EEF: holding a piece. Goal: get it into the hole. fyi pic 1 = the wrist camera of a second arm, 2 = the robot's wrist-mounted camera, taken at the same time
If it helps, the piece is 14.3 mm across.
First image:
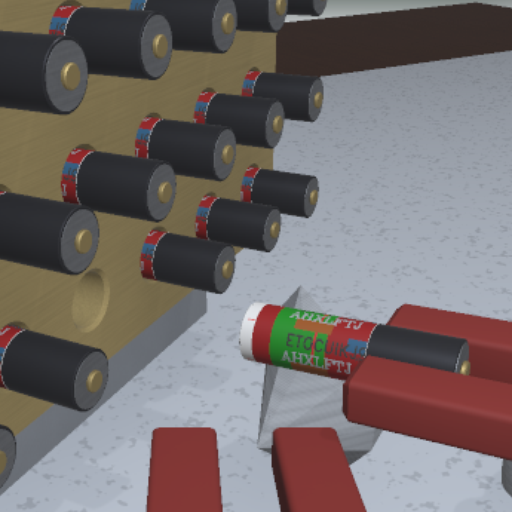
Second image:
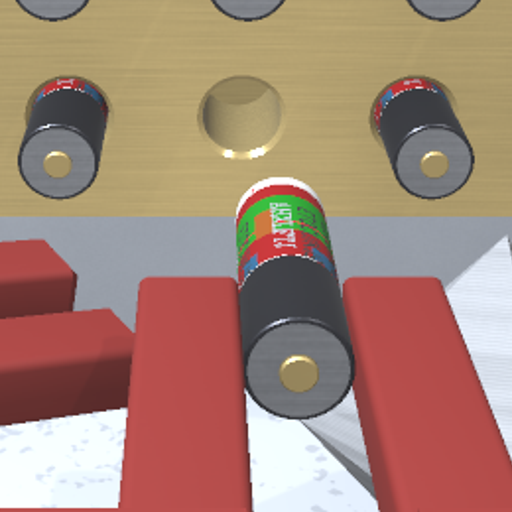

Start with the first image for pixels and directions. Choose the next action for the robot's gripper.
Shift the piece 2 mm down in the image and 5 mm closer to the camera. Then guide it straight in.
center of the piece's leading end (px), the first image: [251, 330]
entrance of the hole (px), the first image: [91, 300]
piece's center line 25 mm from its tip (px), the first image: [350, 350]
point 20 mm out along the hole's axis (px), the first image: [157, 316]
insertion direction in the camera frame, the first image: [-0.88, -0.20, 0.44]
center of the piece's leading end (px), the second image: [280, 217]
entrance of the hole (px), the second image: [241, 117]
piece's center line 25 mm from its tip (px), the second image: [288, 284]
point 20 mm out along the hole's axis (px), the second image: [245, 157]
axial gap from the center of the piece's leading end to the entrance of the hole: 43 mm
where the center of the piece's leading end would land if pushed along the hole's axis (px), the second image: [266, 121]
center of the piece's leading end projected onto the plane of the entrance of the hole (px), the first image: [101, 296]
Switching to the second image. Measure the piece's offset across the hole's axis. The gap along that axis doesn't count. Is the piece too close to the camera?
No.
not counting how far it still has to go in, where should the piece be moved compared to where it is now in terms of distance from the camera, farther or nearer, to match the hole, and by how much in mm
nearer, 1 mm
